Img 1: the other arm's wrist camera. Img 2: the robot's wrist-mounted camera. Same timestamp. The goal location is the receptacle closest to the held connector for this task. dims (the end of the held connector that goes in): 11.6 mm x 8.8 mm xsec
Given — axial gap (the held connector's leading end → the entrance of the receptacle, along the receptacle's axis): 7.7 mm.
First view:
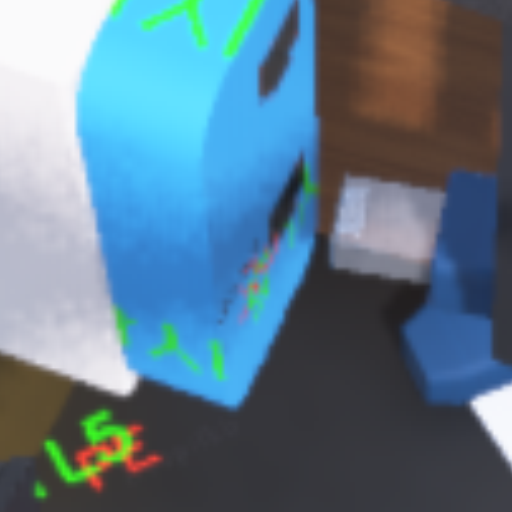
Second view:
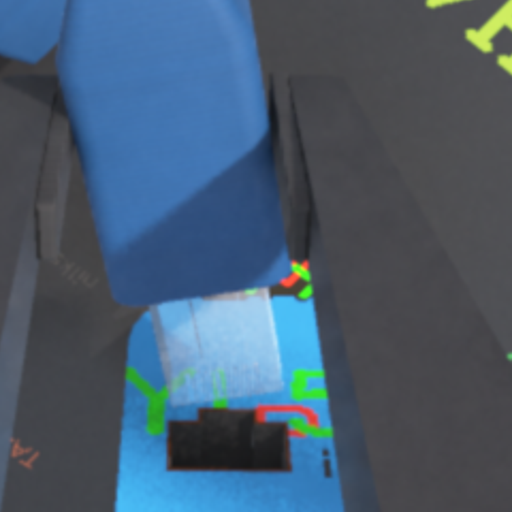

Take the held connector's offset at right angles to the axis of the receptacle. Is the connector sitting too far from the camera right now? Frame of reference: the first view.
Yes
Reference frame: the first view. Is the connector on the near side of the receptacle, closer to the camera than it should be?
No
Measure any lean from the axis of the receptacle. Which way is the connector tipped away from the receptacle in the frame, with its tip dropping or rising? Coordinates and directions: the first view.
dropping
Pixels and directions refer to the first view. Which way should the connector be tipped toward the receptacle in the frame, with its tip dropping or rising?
rising
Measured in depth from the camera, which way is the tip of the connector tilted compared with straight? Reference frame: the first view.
Toward the camera
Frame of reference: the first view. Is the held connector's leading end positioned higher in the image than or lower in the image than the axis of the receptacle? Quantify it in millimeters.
Lower, 0.3 mm
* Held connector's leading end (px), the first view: (337, 220)
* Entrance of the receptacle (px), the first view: (286, 200)
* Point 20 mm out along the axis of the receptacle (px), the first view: (416, 245)
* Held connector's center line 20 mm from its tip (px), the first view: (473, 244)
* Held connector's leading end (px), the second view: (226, 379)
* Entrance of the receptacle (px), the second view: (228, 445)
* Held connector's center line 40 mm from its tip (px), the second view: (155, 36)
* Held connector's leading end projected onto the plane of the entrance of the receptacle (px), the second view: (224, 438)
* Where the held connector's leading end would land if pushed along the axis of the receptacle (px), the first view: (287, 203)
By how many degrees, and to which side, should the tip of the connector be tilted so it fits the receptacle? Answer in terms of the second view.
10° to the left
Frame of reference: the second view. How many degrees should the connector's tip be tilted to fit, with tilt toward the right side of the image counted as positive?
-10°
